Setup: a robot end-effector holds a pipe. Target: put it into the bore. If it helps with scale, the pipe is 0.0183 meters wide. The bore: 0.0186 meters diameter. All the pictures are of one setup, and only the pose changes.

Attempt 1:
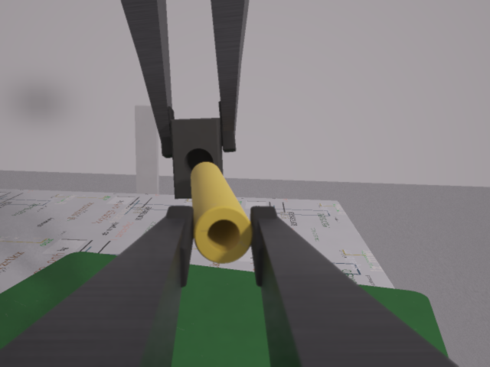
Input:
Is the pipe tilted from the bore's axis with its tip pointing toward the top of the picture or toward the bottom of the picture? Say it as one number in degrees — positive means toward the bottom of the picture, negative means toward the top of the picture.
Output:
-1
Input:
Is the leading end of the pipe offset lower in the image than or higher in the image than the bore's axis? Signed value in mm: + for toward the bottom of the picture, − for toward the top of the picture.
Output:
+7.1
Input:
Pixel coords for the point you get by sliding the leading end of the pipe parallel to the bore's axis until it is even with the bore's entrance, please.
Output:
[209, 174]
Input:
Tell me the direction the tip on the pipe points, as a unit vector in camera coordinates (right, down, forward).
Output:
[-0.12, -0.14, 0.98]

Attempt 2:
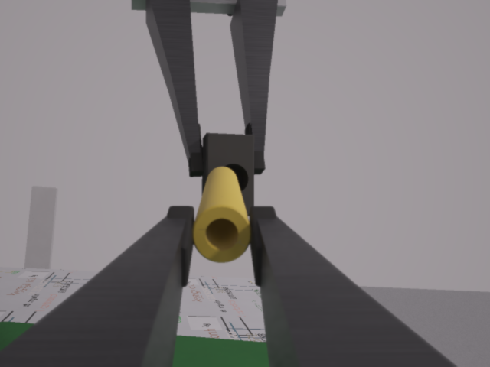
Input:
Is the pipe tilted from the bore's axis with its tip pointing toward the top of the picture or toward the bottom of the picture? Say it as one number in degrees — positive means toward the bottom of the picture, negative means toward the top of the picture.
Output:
-12
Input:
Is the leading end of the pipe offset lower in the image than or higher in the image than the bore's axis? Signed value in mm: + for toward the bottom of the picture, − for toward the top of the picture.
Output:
+2.3
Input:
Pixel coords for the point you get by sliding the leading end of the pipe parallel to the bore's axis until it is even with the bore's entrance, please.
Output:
[221, 182]
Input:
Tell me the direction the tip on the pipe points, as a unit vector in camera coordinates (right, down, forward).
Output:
[-0.05, -0.12, 0.99]

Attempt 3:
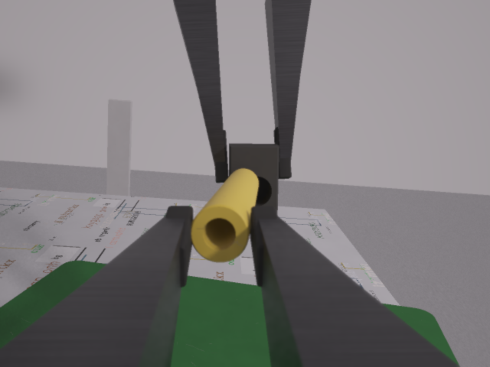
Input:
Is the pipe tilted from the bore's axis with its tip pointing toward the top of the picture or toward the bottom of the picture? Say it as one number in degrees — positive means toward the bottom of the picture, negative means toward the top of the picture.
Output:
+2
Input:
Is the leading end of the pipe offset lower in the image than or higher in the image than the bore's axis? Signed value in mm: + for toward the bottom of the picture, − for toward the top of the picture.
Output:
-5.2
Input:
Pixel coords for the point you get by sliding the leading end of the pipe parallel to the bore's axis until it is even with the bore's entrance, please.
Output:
[243, 183]
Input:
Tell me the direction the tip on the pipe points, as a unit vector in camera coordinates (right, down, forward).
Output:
[0.05, -0.11, 0.99]

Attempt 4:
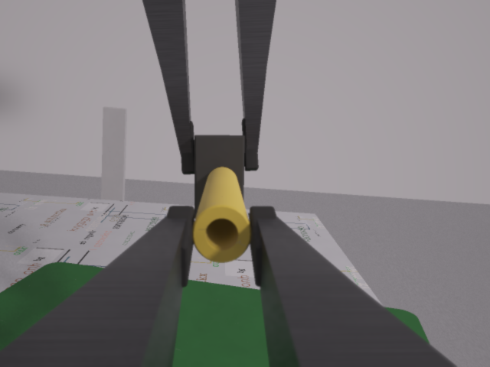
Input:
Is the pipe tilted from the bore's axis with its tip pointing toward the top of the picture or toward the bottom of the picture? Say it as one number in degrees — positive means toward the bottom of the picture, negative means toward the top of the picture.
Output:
0
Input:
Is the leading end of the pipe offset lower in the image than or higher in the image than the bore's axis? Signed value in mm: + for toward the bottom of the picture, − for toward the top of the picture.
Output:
0.0
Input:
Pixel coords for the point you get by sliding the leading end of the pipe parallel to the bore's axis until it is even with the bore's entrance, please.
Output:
[222, 181]
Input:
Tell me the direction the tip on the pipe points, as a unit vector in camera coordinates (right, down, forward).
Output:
[-0.05, -0.12, 0.99]

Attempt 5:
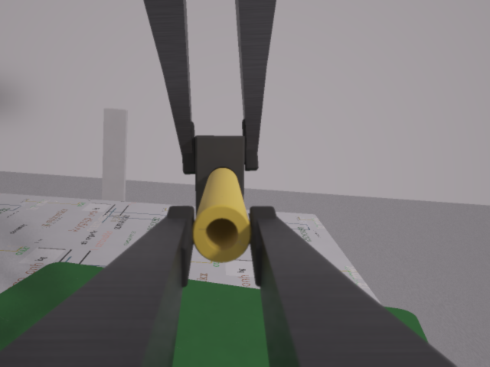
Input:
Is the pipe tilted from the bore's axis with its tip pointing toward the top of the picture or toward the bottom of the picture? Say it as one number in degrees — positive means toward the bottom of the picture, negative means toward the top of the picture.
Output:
0
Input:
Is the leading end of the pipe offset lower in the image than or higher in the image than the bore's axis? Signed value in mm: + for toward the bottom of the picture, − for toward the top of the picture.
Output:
+0.1
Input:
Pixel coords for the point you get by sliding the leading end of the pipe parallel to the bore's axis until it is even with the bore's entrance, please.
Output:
[222, 181]
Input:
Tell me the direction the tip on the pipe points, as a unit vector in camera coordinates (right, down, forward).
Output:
[-0.05, -0.11, 0.99]

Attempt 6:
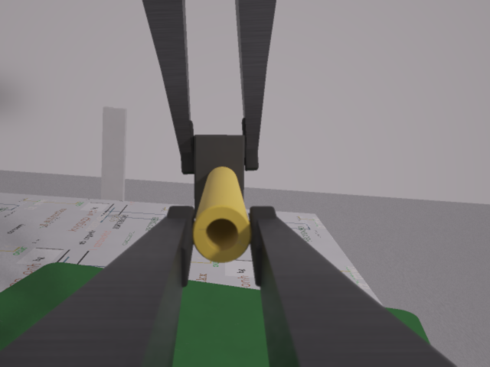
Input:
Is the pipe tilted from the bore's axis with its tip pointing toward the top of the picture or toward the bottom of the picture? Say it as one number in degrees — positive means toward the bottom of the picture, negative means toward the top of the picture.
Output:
0
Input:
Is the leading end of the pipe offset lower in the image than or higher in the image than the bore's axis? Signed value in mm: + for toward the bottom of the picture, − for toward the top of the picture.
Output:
0.0
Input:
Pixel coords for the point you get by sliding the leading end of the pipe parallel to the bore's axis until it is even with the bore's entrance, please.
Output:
[222, 181]
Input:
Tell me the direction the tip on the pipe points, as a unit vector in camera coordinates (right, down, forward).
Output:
[-0.05, -0.12, 0.99]

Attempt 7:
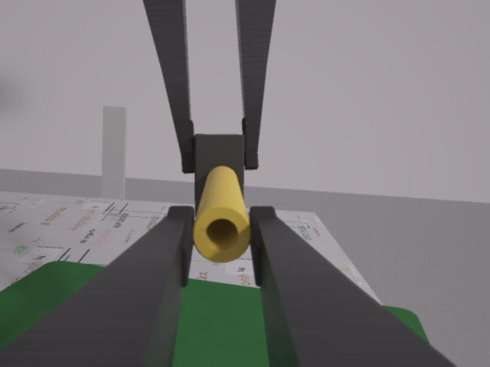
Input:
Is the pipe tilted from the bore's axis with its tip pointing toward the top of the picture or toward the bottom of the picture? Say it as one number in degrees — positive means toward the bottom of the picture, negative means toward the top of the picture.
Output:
0
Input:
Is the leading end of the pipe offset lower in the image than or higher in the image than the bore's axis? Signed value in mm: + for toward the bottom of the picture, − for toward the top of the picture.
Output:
-0.1
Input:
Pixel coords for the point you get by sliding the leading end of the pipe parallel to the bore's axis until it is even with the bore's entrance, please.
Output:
[222, 180]
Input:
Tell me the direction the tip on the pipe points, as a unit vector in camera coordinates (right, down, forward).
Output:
[-0.05, -0.12, 0.99]

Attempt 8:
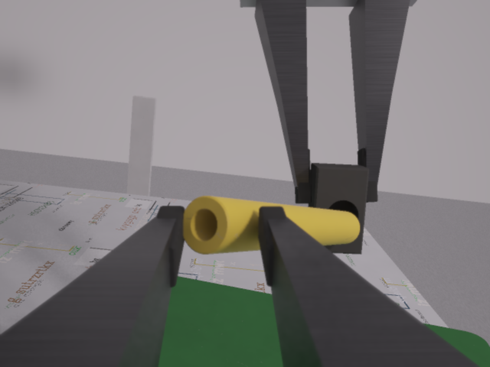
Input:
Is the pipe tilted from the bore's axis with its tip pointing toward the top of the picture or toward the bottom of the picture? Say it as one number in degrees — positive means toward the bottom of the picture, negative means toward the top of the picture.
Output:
+12
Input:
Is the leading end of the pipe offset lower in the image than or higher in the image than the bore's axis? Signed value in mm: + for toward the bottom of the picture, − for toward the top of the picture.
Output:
+5.5
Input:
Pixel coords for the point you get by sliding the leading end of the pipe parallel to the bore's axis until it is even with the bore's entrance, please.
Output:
[341, 225]
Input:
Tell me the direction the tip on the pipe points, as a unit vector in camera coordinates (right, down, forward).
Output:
[0.50, 0.09, 0.86]
